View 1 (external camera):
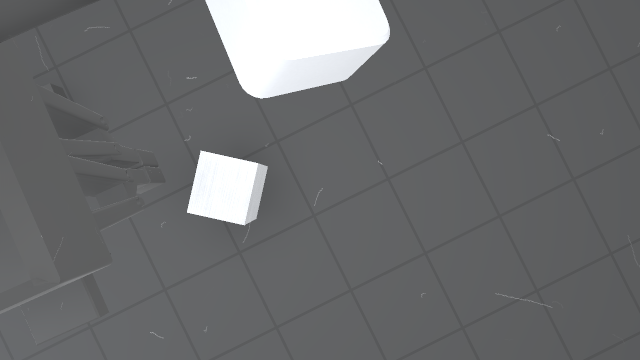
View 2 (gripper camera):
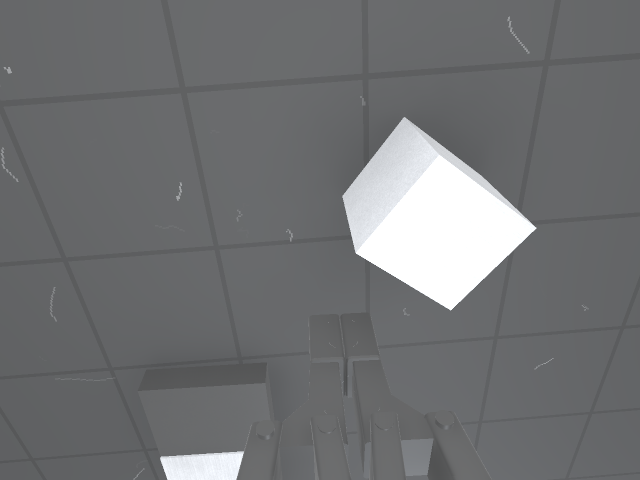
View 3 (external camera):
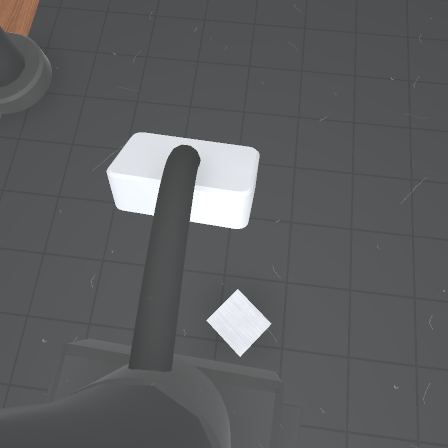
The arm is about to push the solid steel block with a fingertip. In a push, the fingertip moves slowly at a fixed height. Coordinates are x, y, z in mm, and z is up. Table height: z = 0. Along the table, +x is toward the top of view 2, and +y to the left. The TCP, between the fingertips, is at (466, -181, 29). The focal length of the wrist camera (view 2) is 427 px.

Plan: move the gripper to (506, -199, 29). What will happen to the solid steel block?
It slides, and turns clockwise by about 20° (seen from above).
